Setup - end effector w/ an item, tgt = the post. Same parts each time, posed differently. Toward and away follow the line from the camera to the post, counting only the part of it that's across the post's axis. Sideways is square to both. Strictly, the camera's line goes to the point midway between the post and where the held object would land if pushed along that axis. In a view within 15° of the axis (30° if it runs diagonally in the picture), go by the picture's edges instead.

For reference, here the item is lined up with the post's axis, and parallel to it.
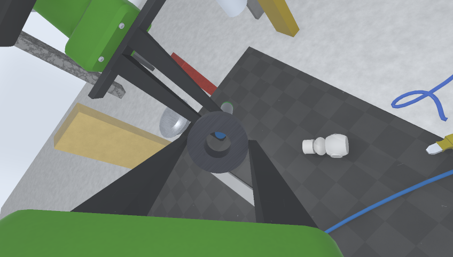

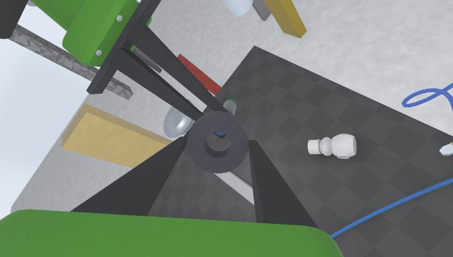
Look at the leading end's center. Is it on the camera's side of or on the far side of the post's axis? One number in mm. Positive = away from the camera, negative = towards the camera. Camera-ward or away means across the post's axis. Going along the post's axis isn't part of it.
5.0
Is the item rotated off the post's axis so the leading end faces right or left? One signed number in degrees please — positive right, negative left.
-1.8

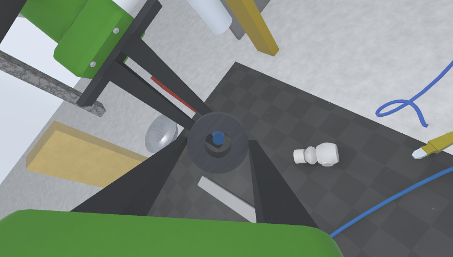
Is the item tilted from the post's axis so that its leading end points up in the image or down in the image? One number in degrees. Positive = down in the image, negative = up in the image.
-0.3
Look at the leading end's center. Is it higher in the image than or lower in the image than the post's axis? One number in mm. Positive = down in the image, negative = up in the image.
-2.2
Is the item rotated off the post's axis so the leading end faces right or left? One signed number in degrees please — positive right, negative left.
0.2

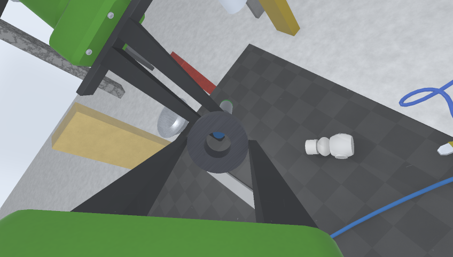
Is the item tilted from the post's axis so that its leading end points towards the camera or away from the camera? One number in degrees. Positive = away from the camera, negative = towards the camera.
0.0
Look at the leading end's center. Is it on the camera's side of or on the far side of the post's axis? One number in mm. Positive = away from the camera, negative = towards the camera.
4.7
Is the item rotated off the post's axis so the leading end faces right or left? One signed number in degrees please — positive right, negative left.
0.0

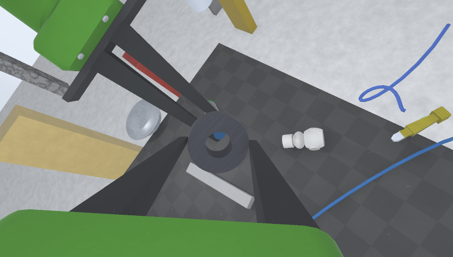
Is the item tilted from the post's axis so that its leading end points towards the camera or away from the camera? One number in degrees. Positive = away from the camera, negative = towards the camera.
0.0
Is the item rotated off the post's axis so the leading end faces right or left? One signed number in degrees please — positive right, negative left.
0.0

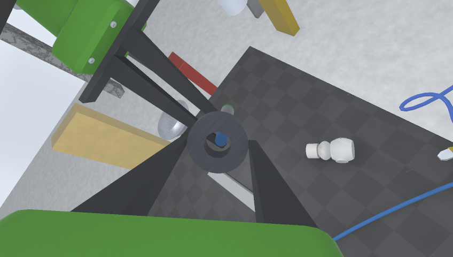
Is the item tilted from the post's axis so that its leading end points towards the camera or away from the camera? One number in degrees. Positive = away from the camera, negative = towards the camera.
0.2
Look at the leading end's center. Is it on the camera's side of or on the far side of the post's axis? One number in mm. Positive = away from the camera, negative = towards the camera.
-1.3
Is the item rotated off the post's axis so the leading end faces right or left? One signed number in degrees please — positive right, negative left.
0.1

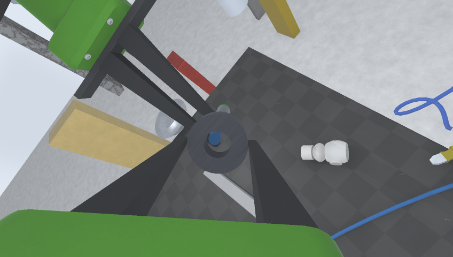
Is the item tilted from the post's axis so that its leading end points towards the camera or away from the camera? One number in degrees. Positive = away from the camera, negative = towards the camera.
2.3
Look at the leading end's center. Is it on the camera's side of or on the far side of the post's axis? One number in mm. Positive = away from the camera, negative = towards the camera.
-2.0
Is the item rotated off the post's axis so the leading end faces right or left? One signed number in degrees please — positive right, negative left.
3.3
